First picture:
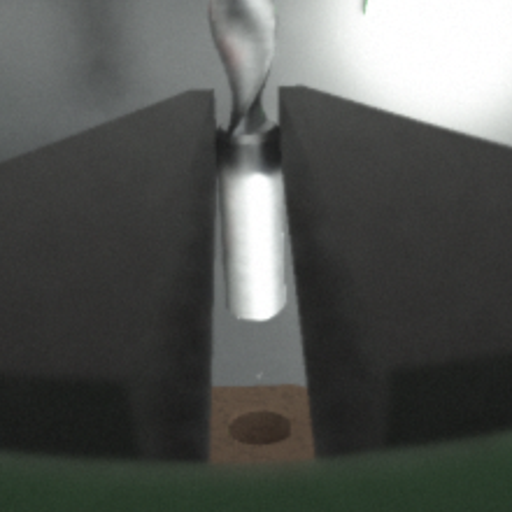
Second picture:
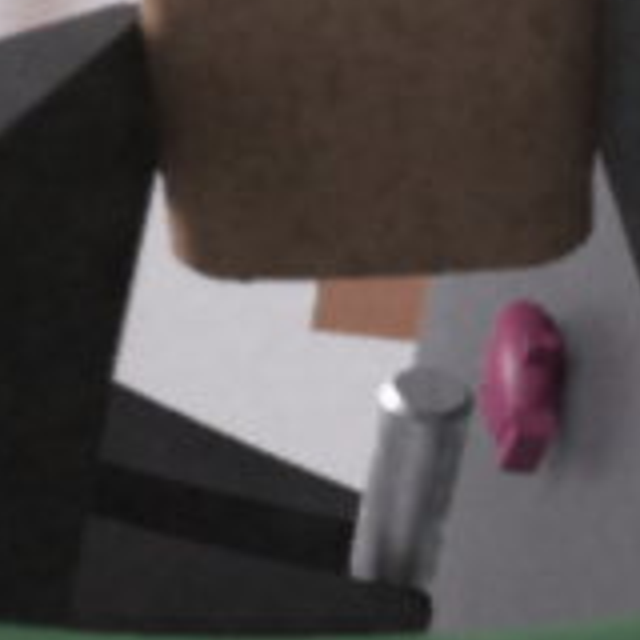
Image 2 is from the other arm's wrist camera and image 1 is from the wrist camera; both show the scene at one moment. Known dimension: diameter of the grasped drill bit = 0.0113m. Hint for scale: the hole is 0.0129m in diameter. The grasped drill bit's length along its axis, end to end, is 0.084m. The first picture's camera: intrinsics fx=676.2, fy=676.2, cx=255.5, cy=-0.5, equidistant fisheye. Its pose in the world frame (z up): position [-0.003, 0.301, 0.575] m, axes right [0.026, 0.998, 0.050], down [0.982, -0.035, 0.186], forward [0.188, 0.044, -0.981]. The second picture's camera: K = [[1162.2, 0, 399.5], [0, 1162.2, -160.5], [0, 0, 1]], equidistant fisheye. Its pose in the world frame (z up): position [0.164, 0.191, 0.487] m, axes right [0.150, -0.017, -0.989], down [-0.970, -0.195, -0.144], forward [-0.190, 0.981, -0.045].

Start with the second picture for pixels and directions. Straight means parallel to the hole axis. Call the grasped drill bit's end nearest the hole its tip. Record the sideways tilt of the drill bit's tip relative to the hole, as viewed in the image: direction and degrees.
Right, 10°
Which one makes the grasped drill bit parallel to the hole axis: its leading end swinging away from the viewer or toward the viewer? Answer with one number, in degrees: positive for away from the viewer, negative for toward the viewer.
-1
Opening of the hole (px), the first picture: (260,424)
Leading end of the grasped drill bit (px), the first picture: (255,306)
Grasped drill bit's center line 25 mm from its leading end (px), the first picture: (250,192)
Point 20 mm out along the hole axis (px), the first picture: (257,344)
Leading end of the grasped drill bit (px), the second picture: (429,388)
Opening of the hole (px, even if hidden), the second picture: (418,188)
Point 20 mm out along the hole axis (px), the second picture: (423,335)
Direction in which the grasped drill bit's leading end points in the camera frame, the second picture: [0.14, -0.97, -0.18]
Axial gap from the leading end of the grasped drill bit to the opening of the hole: 28.2 mm
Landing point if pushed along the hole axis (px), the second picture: (422,188)
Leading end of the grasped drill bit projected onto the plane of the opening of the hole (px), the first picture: (260,423)
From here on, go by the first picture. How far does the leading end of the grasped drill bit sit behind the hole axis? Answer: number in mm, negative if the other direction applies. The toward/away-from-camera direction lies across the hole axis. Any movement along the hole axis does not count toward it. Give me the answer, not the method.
0.4
